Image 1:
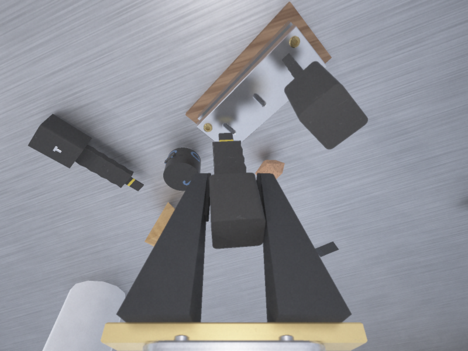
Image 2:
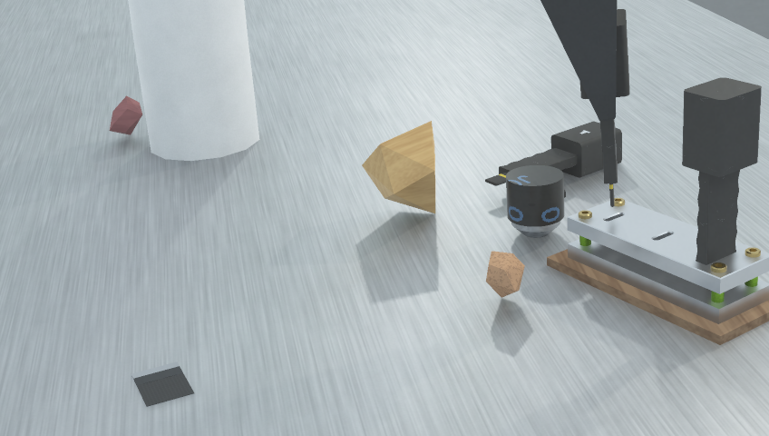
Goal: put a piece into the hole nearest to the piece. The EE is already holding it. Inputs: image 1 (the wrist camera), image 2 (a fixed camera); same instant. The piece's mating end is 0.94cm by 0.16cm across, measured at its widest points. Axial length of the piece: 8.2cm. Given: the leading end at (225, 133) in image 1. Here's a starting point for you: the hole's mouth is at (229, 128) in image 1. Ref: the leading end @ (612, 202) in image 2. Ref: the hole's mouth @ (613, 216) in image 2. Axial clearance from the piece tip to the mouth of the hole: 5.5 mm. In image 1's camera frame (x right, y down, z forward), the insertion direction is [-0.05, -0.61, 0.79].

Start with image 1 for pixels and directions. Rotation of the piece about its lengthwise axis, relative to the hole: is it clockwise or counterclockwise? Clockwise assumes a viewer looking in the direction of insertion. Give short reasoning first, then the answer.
Across its leading end, its midline runs from (218, 134) to (231, 133)
Matched to the hole, that would run from (220, 130) to (230, 137)
So it's rolled about 45° counterclockwise
Answer: counterclockwise
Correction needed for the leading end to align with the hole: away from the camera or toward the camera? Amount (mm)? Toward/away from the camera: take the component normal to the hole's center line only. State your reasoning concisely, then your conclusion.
Image 1: leading end at (225, 133), hole at (229, 128)
Image 2: leading end at (612, 202), hole at (613, 216)
Let g be the gap along the axis, d the offset away from image 1's camera, and s the offset to the right in image 1
s ≈ -2.8 mm
In image 1 it looks 3.0 mm out along the axis: 0.47 g + 0.88 d + 0.01 s = 3.0
In image 2 it looks 6.2 mm out along the axis: 0.92 g - 0.01 d - 0.4 s = 6.2
Solving: g = 5.5 mm, d = 0.5 mm
Answer: toward, 0.5 mm
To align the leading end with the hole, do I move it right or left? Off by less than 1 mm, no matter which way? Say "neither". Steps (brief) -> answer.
Leading end at (225, 133), hole at (229, 128)
Gap along the axis ≈ 5.5 mm
Pushed straight in, it lands at (225, 129)
Its miss has a component of 4.2 px left
Scale that way ≈ 1.47 px/mm
Offset = 4.2 / 1.47 = 2.9 mm
Answer: right
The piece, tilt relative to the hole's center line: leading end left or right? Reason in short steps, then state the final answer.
Leading end at (225, 133)
50 mm back along its center line: (231, 184)
If it were straight, that would be at (227, 180)
The difference has a component of 4.2 px right
At about 1.91 px/mm, that's 4.2 / 1.91 = 2.2 mm
Its back end leans asin(2.2 / 50) = 3° that way, so its leading end points left
Answer: left
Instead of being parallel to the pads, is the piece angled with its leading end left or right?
left
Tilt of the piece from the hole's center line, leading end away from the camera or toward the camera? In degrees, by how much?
toward, 3°
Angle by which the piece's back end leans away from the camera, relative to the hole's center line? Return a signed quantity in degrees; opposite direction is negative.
3
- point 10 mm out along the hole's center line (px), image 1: (229, 136)
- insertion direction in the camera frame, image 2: [0.08, 0.92, 0.39]
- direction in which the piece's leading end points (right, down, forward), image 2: [0.14, 0.90, 0.42]
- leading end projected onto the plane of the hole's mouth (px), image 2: (612, 214)
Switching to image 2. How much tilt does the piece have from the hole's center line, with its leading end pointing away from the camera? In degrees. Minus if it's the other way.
3
